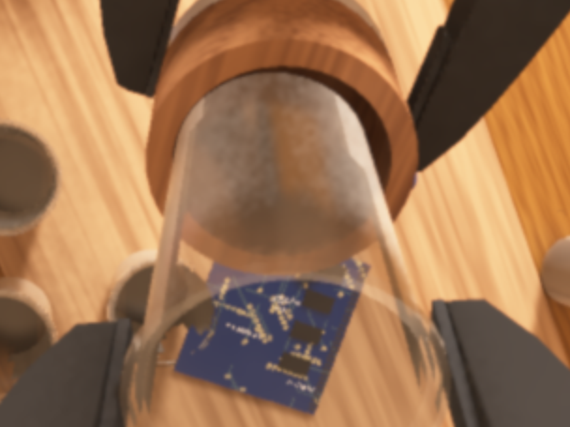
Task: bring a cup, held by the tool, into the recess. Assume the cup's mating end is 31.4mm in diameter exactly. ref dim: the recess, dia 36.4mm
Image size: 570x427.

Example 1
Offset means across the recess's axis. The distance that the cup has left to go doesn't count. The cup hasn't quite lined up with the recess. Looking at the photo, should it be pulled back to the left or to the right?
It should be pulled back to the right.

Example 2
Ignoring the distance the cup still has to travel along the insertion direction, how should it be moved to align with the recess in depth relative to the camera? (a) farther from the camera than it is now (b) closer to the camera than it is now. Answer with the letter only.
a
